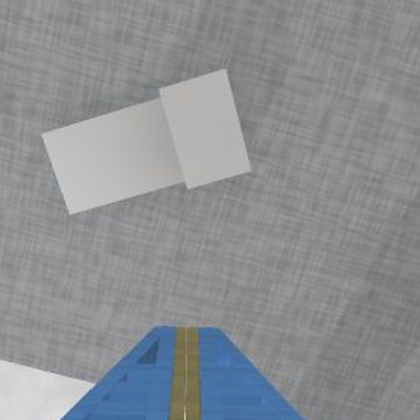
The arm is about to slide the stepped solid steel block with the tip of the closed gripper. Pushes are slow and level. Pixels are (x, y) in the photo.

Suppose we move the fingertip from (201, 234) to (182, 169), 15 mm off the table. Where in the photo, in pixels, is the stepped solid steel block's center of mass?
(174, 140)

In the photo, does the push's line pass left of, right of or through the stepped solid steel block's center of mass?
Through it

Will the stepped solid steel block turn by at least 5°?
No
